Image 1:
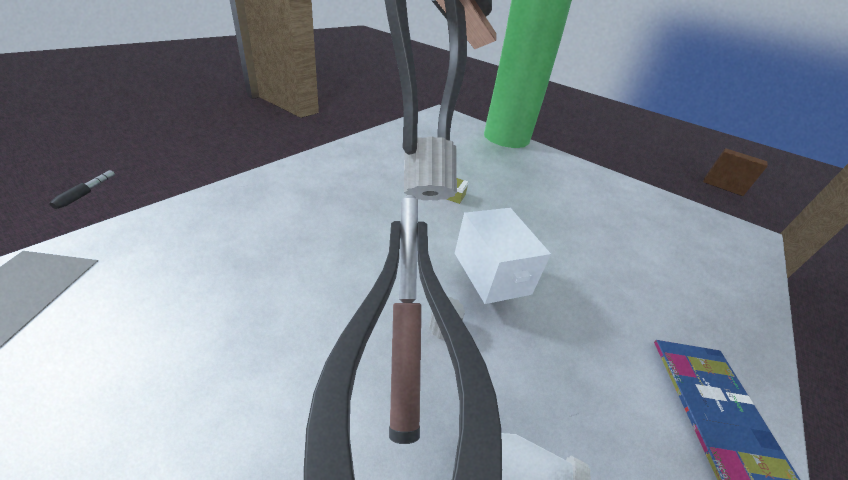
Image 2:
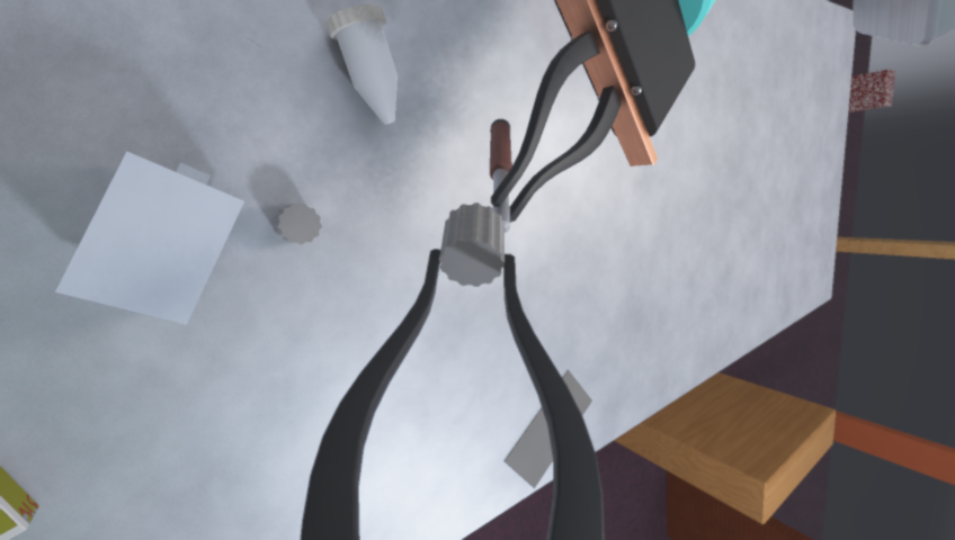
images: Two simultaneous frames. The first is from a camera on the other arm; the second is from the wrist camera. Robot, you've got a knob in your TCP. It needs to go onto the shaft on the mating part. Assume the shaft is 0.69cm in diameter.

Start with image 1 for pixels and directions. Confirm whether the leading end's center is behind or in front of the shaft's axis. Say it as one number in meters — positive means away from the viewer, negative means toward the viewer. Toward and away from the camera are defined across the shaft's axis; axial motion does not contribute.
0.007
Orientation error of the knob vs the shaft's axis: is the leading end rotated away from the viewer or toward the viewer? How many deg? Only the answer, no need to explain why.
1° toward
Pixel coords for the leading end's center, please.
x=430, y=193
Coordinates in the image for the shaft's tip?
x=409, y=196
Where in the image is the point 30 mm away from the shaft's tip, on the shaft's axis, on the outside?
x=411, y=127
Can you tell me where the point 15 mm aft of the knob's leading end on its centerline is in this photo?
x=430, y=160
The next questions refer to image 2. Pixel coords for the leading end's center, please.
x=474, y=227
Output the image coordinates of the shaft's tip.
x=501, y=229
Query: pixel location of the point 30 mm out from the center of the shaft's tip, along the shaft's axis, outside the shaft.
x=501, y=284
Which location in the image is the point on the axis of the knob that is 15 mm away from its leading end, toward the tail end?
x=472, y=253
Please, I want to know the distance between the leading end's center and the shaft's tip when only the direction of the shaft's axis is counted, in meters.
0.003
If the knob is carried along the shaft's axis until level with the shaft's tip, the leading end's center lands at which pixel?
x=474, y=221
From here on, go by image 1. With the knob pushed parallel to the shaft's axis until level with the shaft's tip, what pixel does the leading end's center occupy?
x=430, y=201
